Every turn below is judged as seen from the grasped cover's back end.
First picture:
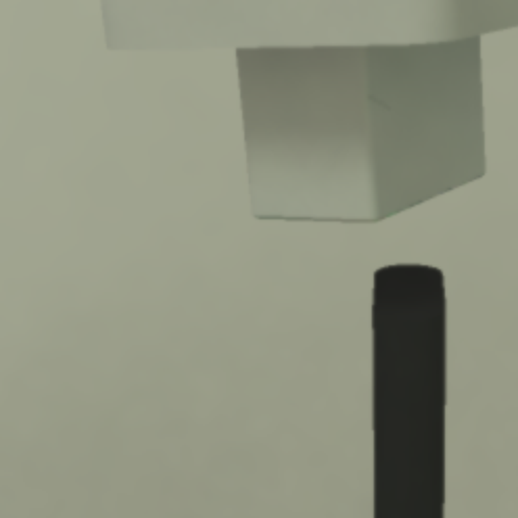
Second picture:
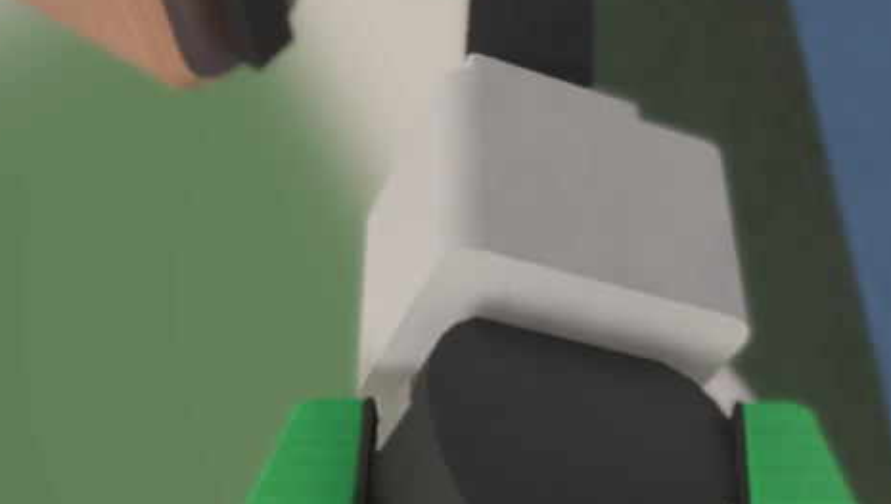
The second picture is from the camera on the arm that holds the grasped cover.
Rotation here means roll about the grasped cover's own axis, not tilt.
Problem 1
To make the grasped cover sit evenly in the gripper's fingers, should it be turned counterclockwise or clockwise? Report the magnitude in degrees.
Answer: Counterclockwise, 24 deg
